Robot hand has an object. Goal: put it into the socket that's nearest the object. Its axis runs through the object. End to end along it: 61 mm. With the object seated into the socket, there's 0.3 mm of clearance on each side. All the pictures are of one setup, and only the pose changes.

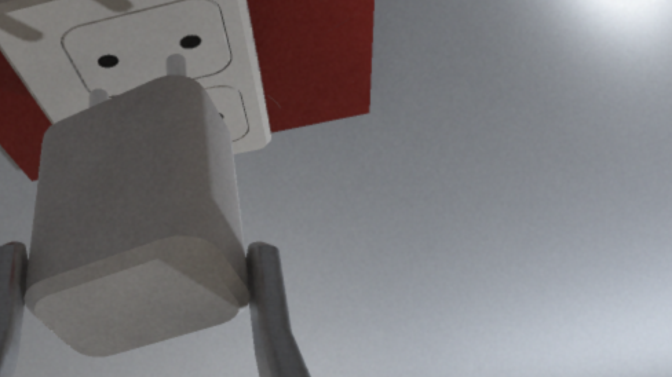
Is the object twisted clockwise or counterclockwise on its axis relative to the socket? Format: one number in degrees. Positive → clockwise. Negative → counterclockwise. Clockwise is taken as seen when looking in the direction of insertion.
-13.0

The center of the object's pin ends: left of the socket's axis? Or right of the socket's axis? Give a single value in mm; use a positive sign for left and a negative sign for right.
+3.2

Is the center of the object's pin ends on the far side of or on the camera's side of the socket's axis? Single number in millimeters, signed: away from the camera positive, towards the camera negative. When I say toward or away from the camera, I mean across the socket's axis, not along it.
-1.8

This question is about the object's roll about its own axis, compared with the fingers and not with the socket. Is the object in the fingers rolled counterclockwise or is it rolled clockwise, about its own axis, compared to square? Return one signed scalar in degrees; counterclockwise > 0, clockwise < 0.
+28.4
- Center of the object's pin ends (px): [136, 78]

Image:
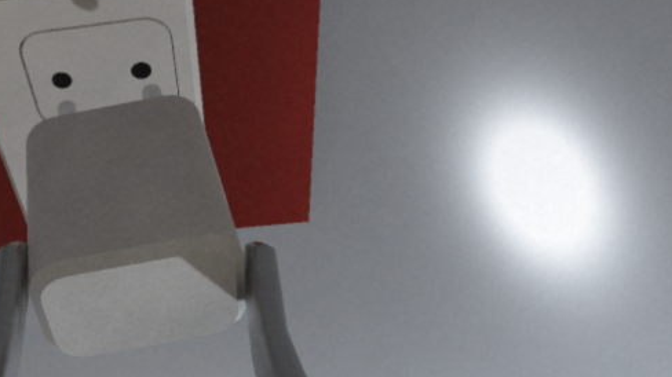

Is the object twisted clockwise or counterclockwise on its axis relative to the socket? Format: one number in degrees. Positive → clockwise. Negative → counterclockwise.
+0.2

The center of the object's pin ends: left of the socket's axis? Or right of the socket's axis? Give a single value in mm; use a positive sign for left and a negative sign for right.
-2.0

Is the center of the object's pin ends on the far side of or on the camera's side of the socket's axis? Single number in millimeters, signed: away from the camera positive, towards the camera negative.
-2.9

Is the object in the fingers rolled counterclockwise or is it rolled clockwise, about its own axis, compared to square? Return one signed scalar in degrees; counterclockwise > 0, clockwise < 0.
+8.2
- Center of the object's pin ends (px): [108, 99]

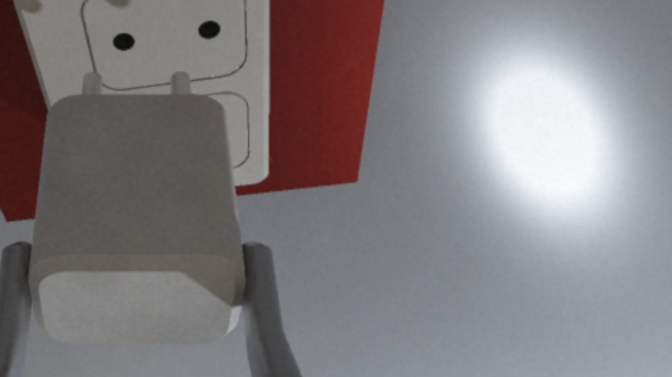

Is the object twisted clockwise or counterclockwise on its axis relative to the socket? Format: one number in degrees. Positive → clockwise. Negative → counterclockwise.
+7.9

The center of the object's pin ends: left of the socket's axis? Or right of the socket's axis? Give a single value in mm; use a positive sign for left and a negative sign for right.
+7.1

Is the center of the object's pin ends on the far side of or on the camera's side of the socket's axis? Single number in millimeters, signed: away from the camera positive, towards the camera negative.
+3.2

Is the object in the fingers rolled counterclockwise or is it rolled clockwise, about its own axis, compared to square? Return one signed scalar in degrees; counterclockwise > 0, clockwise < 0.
0.0
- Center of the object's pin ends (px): [136, 78]
